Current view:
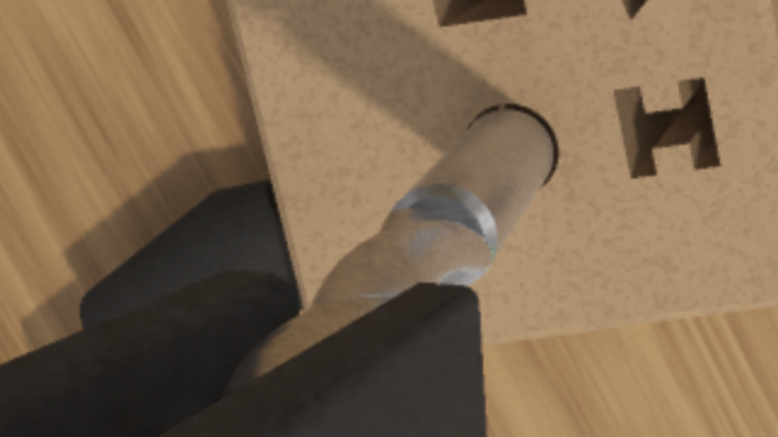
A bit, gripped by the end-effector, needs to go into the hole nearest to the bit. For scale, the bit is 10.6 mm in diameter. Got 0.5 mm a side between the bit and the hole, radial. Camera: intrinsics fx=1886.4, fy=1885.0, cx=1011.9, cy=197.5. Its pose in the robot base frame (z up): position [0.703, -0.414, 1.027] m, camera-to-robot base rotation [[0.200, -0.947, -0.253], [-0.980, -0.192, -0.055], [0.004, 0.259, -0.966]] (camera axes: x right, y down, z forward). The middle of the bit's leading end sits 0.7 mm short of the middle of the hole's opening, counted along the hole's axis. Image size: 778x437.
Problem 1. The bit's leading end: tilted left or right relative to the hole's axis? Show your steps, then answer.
Leading end at (509, 151)
50 mm back along its center line: (434, 245)
If it were straight, that would be at (374, 276)
The difference has a component of 61.1 px right
At about 10.6 px/mm, that's 61.1 / 10.6 = 5.8 mm
Its tail end leans asin(5.8 / 50) = 7° that way, so its leading end points left
Final answer: Left
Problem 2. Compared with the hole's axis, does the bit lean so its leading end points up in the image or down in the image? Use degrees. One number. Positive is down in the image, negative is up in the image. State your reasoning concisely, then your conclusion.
Leading end at (509, 151)
50 mm back along its center line: (434, 245)
If it were straight, that would be at (374, 276)
The difference has a component of 29.4 px up in the image
At about 10.17 px/mm, that's 29.4 / 10.17 = 2.9 mm
Its tail end leans asin(2.9 / 50) = 3° that way, so its leading end points down in the image
Final answer: 3
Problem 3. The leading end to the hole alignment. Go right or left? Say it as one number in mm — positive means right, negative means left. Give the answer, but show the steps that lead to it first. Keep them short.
Leading end at (509, 151), hole at (511, 150)
Gap along the axis ≈ 0.7 mm
Pushed straight in, it lands at (510, 150)
Its miss has a component of 0.4 px left
Scale that way ≈ 8.31 px/mm
Offset = 0.4 / 8.31 = 0.0 mm
Final answer: 0.0
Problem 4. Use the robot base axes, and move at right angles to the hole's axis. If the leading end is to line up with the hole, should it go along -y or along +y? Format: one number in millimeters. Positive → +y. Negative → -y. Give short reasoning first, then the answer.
Move right ≈ 0.0 mm, along [0.20, -0.98, 0.00]
Move down in the image ≈ 0.0 mm, along [-0.98, -0.20, 0.00]
y: 0.0 × -0.98 + 0.0 × -0.2 = 0.0 mm
Final answer: 0.0
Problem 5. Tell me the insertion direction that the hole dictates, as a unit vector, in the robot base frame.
[0.00, 0.00, -1.00]
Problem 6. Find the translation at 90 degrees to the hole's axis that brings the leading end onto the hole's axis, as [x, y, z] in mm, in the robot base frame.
[0.0, 0.0, 0.0]
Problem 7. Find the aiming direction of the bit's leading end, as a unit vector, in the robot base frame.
[-0.08, 0.10, -0.99]
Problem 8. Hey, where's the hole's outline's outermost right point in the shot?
(559, 150)
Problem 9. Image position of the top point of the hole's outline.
(507, 103)
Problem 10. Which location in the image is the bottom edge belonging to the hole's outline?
(514, 196)
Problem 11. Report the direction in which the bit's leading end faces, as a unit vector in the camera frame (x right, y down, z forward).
[-0.12, -0.20, 0.97]
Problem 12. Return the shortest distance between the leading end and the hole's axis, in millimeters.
0.1 mm
